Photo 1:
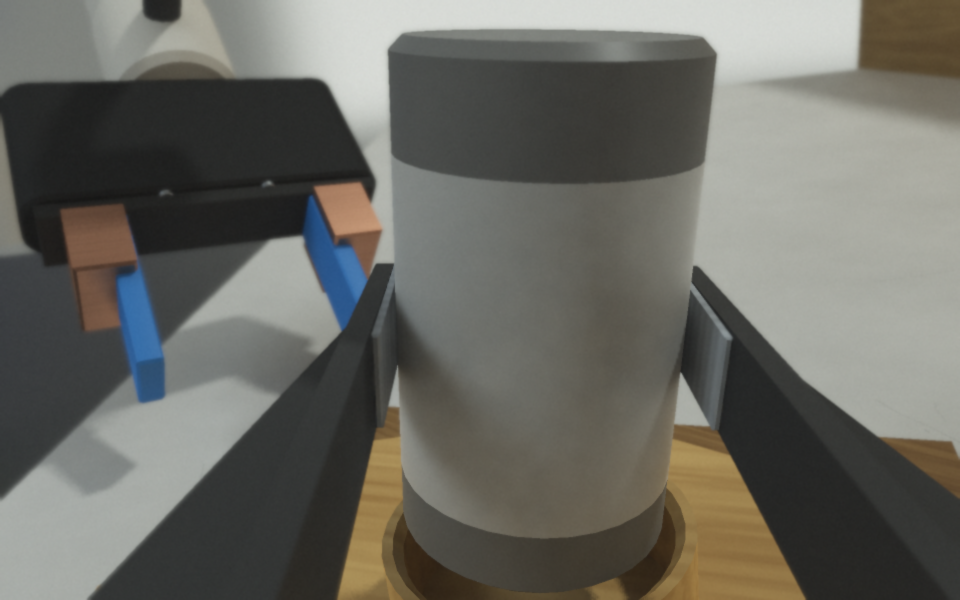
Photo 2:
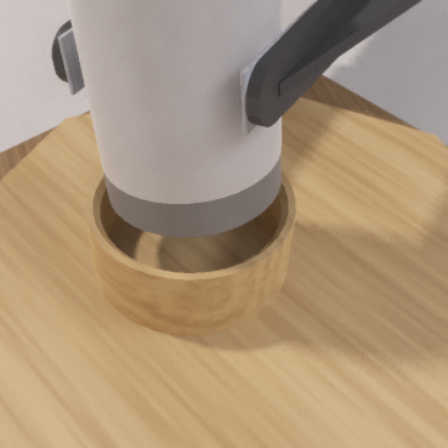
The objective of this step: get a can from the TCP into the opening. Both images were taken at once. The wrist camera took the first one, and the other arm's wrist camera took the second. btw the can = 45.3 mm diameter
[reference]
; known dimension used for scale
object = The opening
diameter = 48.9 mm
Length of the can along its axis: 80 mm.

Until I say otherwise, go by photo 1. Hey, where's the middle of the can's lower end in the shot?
(531, 508)
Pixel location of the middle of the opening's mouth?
(536, 523)
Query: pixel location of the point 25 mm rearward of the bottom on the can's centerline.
(536, 383)
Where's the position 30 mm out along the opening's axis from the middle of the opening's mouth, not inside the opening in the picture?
(519, 373)
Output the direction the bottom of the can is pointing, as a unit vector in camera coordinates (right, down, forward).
[-0.01, 0.93, 0.37]
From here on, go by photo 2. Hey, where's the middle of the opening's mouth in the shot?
(190, 200)
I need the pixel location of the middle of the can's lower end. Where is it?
(194, 187)
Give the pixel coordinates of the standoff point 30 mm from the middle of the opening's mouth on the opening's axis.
(190, 105)
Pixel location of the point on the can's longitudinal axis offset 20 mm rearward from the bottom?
(187, 120)
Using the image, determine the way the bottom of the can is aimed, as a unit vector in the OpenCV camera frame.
[0.11, 0.71, 0.70]
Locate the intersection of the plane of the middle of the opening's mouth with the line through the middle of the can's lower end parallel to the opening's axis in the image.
(194, 198)
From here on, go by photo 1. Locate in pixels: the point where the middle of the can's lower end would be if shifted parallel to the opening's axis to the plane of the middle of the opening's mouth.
(533, 527)
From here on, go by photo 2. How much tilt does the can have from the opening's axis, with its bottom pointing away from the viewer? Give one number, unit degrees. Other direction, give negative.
-5
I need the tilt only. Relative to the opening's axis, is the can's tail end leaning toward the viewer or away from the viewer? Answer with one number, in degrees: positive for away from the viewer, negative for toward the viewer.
5
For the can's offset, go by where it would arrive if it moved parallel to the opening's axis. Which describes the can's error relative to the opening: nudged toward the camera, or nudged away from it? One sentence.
It's nudged away from the camera.
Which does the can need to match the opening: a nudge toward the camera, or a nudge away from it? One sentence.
It needs a nudge toward the camera.
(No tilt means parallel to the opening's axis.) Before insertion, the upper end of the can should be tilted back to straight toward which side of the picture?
Right
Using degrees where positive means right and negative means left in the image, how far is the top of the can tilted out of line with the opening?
-5°
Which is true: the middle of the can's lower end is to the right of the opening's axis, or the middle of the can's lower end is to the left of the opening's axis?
Right
